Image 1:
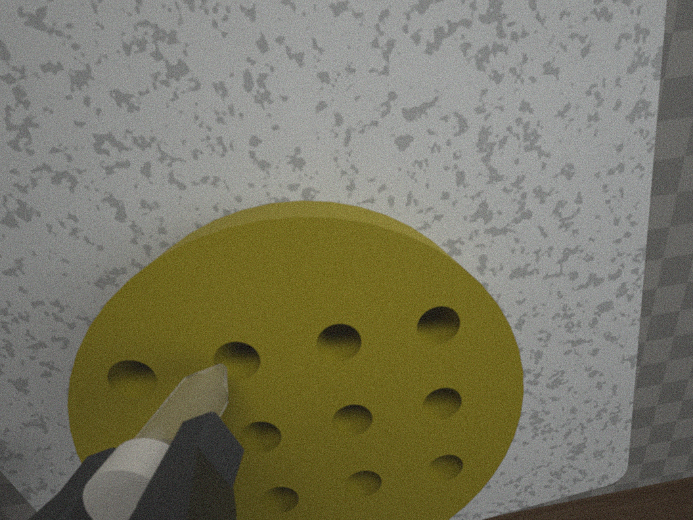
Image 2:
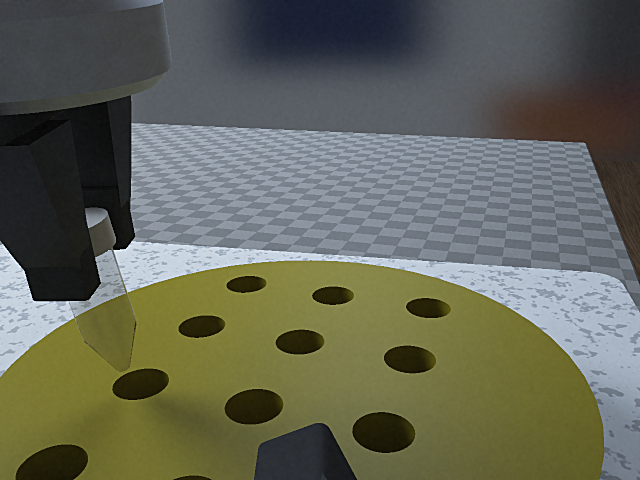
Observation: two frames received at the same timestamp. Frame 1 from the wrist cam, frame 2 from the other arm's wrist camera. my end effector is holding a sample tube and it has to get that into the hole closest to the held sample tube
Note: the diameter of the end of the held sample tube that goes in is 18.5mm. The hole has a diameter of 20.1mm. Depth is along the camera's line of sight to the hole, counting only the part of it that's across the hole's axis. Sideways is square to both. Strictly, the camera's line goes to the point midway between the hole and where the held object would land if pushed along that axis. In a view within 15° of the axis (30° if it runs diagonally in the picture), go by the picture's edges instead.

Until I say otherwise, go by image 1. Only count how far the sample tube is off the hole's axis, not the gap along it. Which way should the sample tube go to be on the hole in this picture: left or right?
right
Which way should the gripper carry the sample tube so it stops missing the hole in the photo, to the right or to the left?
It should carry it to the right.
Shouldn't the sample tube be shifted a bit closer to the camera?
No
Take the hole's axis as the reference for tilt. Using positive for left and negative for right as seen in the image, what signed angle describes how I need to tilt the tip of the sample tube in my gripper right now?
9°
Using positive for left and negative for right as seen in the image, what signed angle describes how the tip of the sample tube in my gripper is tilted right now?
-9°
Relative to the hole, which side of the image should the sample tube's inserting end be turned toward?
Left
